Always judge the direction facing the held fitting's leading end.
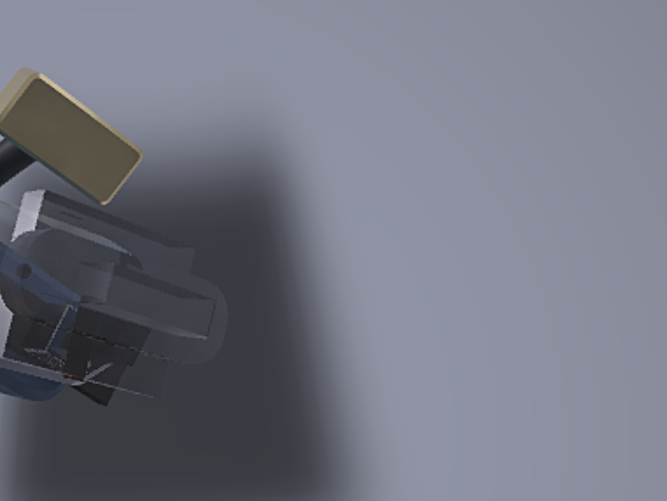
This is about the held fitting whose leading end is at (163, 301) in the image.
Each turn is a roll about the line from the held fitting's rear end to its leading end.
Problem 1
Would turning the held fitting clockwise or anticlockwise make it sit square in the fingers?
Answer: Clockwise
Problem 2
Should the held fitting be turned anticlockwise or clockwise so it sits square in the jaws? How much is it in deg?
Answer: 15.3° clockwise
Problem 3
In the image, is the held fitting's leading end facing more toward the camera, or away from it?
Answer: Toward
